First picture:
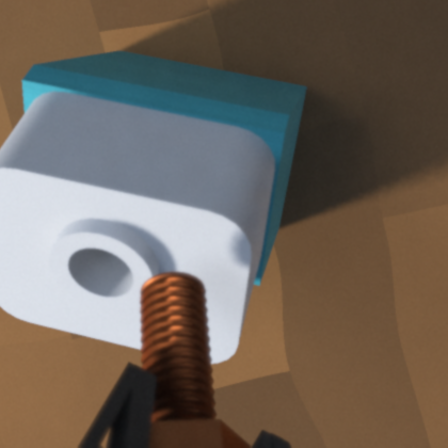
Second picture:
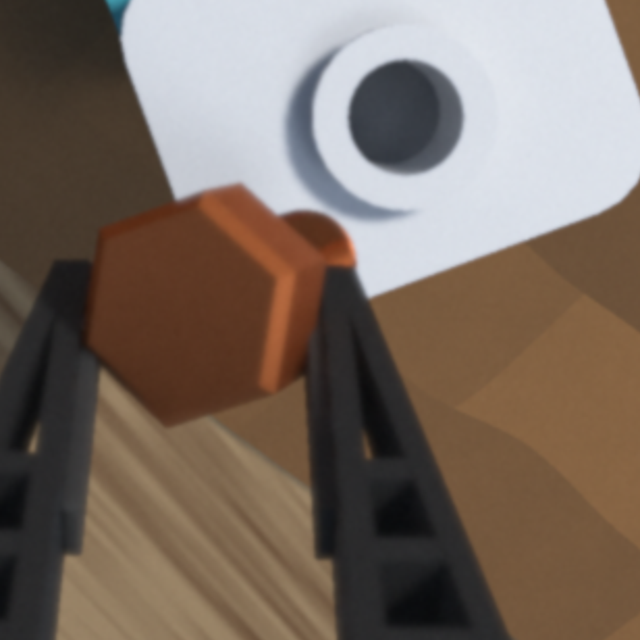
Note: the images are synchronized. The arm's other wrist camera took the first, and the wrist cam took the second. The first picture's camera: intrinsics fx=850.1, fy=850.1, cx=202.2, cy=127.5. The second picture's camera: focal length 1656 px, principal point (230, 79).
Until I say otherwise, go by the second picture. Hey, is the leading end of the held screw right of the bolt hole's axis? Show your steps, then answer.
Tip at (307, 261), bolt hole at (405, 117)
Gap along the axis ≈ 8.9 mm
Pushed straight in, it lands at (302, 251)
Its miss has a component of 102.8 px left
Scale that way ≈ 8.6 px/mm
Offset = 102.8 / 8.6 = 12.0 mm
Answer: No

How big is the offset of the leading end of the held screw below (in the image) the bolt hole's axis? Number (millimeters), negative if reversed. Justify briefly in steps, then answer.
Tip at (307, 261), bolt hole at (405, 117)
Gap along the axis ≈ 8.9 mm
Pushed straight in, it lands at (302, 251)
Its miss has a component of 134.1 px down in the image
Scale that way ≈ 8.62 px/mm
Offset = 134.1 / 8.62 = 15.6 mm
Answer: 15.6

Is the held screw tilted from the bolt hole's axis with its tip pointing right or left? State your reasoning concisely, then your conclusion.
Tip at (307, 261)
30 mm back along its center line: (219, 296)
If it were straight, that would be at (326, 301)
The difference has a component of 106.4 px left
At about 10.72 px/mm, that's 106.4 / 10.72 = 9.9 mm
Its tail end leans asin(9.9 / 30) = 19° that way, so its tip points right
Answer: Right

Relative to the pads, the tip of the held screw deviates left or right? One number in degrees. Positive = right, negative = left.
19
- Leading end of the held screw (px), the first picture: (172, 289)
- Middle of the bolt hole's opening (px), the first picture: (100, 273)
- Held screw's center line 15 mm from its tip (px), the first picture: (176, 365)
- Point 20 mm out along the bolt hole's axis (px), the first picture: (63, 353)
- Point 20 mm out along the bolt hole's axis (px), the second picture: (428, 124)
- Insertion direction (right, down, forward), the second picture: [-0.01, -0.02, 1.00]
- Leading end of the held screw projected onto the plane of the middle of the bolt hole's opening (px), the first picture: (185, 254)
